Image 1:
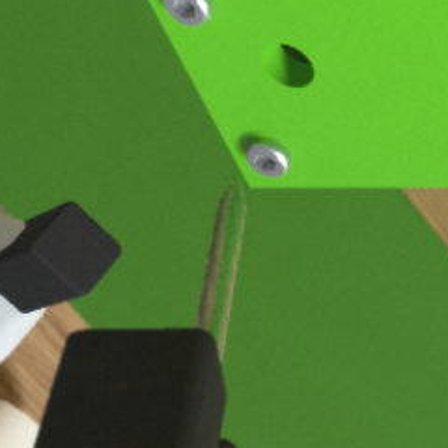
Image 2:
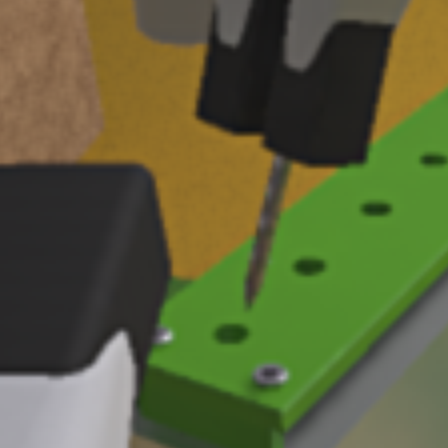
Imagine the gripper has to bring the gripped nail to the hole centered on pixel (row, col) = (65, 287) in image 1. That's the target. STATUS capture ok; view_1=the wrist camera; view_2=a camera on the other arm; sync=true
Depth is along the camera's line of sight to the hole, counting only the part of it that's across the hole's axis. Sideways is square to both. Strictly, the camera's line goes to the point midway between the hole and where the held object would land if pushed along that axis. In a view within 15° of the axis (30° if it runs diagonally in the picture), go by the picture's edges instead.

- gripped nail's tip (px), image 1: (237,175)
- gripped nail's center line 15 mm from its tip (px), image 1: (215,300)
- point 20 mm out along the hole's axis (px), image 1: (195,209)
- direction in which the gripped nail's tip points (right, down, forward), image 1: [-0.01, -0.65, 0.76]
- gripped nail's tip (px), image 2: (247,312)
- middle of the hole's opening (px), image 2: (230,333)
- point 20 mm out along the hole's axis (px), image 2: (222,217)
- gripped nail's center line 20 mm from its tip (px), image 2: (278,180)
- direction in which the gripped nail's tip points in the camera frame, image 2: [-0.27, 0.93, 0.25]
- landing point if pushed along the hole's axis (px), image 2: (250,361)
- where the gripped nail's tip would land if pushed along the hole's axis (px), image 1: (273,117)
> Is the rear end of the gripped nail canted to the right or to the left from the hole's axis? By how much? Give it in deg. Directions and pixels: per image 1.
right, 17°
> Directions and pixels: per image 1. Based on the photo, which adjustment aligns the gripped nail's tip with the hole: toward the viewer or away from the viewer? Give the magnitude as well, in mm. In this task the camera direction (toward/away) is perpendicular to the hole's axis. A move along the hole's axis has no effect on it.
toward, 8.1 mm
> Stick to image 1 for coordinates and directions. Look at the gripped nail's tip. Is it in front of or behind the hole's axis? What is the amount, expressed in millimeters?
behind, 8.1 mm
